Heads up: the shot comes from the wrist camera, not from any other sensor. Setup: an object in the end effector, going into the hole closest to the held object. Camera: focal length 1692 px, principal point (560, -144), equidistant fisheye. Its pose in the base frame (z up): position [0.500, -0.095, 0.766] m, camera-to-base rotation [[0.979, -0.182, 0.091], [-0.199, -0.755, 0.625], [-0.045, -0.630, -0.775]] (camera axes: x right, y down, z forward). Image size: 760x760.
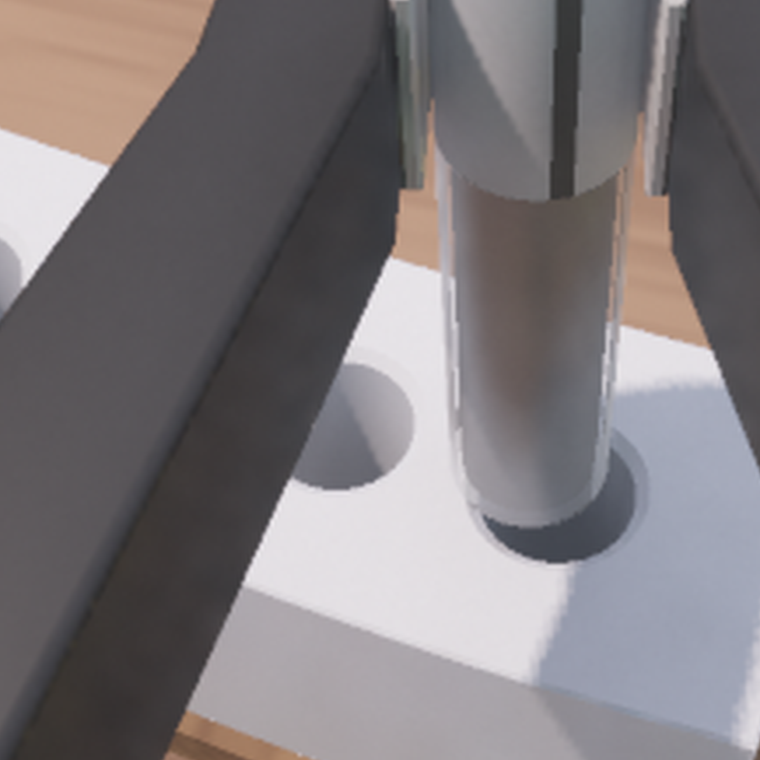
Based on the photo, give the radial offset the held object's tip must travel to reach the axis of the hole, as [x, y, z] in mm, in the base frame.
[2.4, -0.7, -0.1]
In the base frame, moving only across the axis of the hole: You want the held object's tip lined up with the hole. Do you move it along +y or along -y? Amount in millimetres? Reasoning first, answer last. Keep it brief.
Move right ≈ 2.5 mm, along [0.97, -0.23, -0.06]
Move to the far side ≈ -0.1 mm, along [0.21, 0.96, -0.20]
y: 2.5 × -0.23 + -0.1 × 0.96 = -0.7 mm
=> -y, 0.7 mm
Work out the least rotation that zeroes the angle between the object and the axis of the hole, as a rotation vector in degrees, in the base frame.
[0, 0, 0]
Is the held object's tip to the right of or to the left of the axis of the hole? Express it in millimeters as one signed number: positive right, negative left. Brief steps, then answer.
Leading end at (528, 464), hole at (557, 488)
Gap along the axis ≈ 3.7 mm
Pushed straight in, it lands at (528, 486)
Its miss has a component of 29.0 px left
Scale that way ≈ 11.78 px/mm
Offset = 29.0 / 11.78 = 2.5 mm
=> -2.5
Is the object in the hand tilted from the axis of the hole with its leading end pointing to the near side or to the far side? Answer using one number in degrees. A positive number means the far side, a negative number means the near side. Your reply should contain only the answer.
0
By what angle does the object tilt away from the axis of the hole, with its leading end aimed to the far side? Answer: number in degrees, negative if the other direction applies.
0
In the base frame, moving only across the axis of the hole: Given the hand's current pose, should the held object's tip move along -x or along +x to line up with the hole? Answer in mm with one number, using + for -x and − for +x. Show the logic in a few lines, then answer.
Move right ≈ 2.5 mm, along [0.97, -0.23, -0.06]
Move to the far side ≈ -0.1 mm, along [0.21, 0.96, -0.20]
x: 2.5 × 0.97 + -0.1 × 0.21 = 2.4 mm
=> -2.4
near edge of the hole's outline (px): (555, 557)
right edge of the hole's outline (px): (637, 490)
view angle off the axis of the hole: 29°
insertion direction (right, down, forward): [-0.02, 0.78, 0.63]
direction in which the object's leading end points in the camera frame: [-0.02, 0.77, 0.63]
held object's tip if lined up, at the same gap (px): (558, 466)
